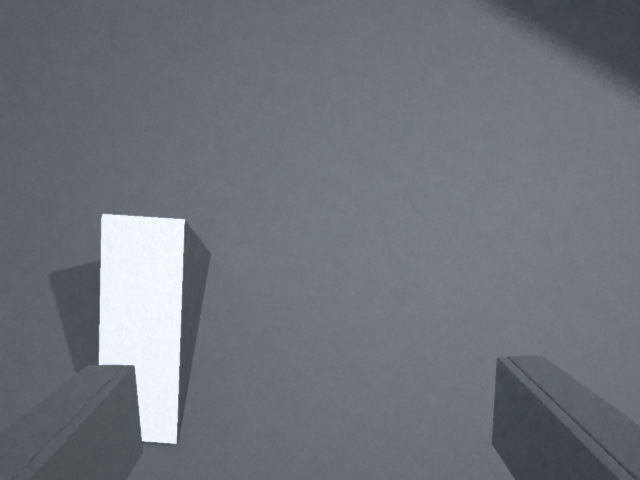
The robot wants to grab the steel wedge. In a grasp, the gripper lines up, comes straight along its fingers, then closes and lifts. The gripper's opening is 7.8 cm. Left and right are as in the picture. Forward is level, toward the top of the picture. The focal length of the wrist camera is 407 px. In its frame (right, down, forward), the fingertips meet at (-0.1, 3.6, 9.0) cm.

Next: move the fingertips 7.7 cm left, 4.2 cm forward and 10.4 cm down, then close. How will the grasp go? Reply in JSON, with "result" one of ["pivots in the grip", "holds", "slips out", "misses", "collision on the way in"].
{"result": "holds"}

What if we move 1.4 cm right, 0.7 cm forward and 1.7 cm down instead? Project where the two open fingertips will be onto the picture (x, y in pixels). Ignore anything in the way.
(221, 377) and (514, 371)

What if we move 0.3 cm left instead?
(125, 408) and (478, 400)

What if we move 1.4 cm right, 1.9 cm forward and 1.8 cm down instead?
(229, 331) and (508, 326)

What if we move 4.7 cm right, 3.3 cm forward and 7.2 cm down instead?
(338, 316) and (525, 312)

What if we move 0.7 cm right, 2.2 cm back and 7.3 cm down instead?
(230, 467) and (440, 461)

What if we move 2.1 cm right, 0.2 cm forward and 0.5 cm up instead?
(229, 399) and (598, 390)

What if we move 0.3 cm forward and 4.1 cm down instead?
(194, 392) and (439, 386)

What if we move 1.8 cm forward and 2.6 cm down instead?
(185, 339) and (448, 333)
